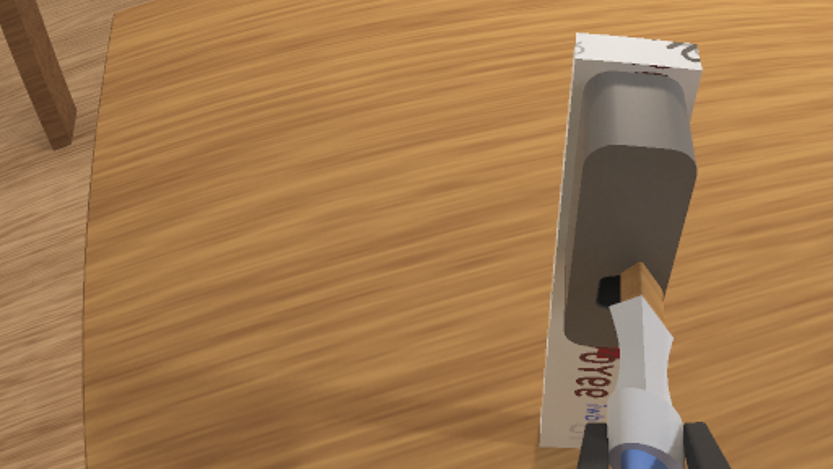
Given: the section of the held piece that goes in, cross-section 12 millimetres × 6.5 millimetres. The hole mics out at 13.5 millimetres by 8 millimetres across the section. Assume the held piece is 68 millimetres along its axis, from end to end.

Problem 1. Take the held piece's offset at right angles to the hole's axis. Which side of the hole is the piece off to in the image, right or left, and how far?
Right, 6 mm
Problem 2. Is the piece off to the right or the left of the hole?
It's off to the right.
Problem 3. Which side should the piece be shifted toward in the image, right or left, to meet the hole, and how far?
Left, 6 mm
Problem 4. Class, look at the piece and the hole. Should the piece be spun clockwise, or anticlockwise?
clockwise
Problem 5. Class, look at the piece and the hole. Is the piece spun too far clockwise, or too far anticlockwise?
anticlockwise
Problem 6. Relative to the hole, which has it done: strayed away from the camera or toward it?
toward
